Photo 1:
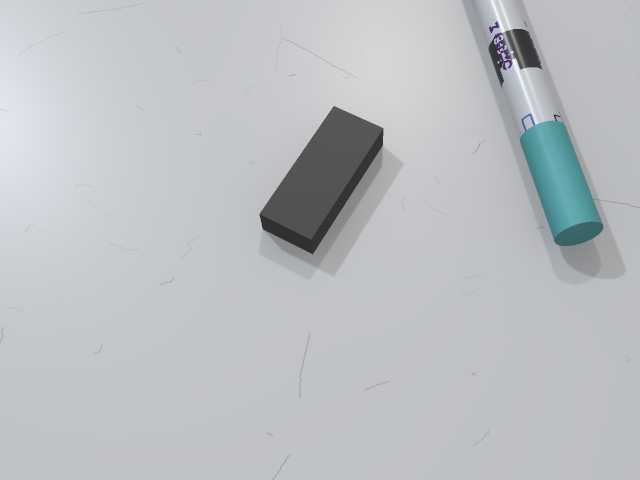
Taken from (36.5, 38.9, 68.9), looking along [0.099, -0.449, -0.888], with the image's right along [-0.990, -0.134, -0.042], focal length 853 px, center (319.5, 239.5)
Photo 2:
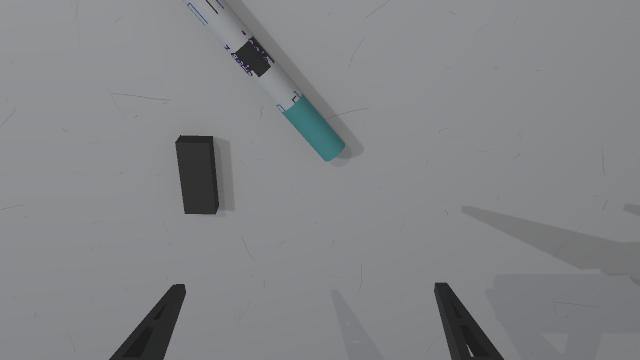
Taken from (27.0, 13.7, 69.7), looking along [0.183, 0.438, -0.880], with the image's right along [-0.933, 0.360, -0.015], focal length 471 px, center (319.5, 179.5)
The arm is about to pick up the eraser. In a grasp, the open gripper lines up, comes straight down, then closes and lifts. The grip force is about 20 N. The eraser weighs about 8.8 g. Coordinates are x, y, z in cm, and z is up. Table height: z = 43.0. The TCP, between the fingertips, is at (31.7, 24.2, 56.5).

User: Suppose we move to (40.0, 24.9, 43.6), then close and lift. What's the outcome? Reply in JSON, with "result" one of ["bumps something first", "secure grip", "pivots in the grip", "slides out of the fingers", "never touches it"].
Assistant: {"result": "secure grip"}
